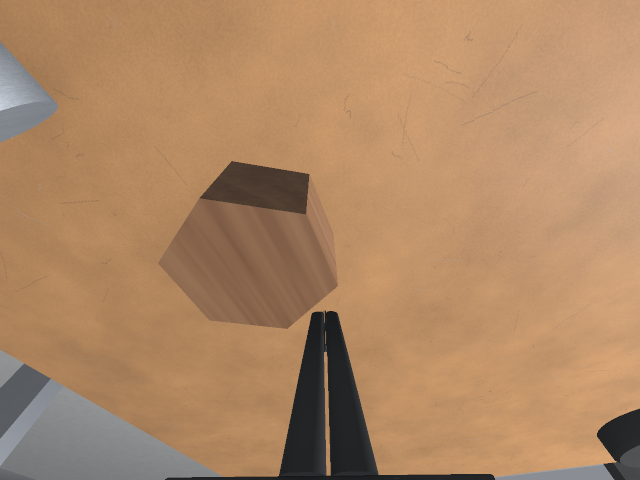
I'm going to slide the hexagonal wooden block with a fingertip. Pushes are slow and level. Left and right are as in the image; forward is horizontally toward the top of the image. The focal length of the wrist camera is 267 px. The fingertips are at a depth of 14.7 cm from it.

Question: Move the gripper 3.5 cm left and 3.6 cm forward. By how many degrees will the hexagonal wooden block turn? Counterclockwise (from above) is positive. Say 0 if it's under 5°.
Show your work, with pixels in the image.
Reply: The push goes from (324, 313) to (252, 263).
In the image, it goes mostly left.
The center of mass is at (259, 246). Projected to the push's height, it's at (263, 235).
The push's line passes below the center of mass.
Pushing left, below the center of mass, turns it clockwise.
Answer: -21
